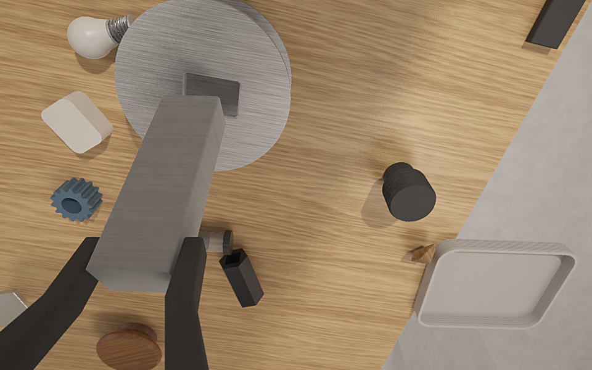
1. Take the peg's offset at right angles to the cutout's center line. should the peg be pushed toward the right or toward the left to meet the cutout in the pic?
toward the right
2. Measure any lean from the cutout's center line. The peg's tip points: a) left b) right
b
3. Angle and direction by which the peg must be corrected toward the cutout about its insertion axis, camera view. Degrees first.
10° clockwise
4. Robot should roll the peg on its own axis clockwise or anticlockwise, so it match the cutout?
clockwise
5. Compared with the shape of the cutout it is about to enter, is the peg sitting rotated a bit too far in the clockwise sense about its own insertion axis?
No
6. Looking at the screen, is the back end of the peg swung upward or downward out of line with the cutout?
downward
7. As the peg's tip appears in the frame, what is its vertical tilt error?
Tip tilted up
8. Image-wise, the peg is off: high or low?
Low
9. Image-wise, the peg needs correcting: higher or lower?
Higher
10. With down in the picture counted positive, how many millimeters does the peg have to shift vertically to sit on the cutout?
-4 mm
